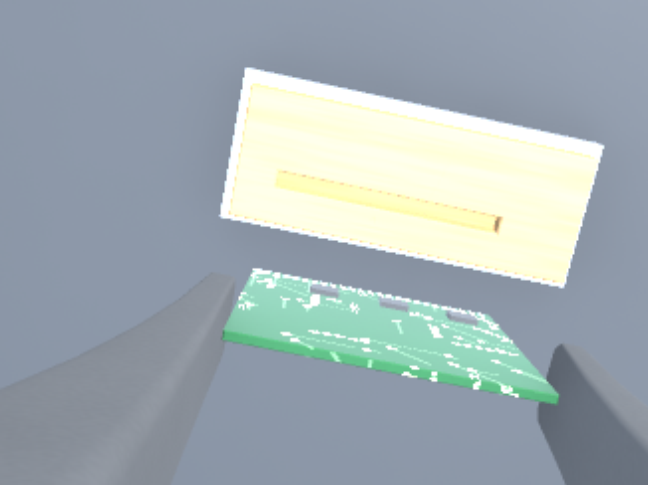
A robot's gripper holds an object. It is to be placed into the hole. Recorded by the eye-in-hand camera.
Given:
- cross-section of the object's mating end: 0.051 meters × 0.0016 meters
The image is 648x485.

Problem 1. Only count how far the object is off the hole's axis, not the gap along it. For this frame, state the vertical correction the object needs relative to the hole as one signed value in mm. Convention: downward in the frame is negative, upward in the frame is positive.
+15.6 mm
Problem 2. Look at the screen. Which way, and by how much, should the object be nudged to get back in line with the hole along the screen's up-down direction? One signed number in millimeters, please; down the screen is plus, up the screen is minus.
-15.6 mm
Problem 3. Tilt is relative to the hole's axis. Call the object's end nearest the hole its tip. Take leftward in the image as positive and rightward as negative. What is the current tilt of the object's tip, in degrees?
2°
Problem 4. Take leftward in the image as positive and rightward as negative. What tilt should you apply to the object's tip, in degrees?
-2°
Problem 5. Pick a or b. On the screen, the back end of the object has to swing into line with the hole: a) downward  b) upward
a
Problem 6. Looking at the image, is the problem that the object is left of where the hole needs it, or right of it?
It's left of it.
